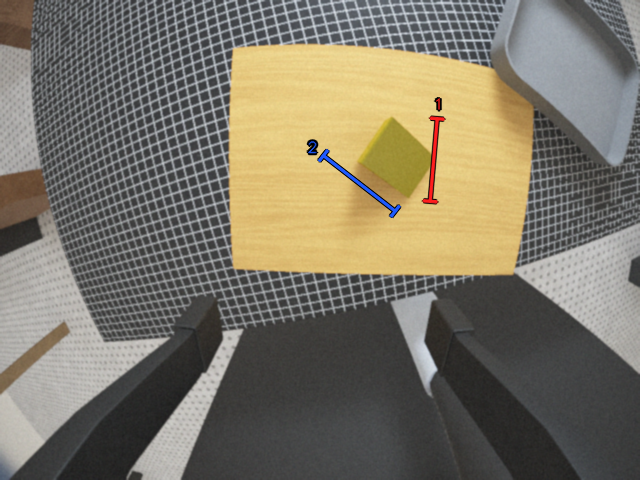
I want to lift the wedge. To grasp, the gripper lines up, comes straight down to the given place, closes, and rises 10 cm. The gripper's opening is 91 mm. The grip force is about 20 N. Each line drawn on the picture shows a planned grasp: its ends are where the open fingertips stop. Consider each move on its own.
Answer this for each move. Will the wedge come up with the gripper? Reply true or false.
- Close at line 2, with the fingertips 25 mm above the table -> false
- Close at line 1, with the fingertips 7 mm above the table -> false
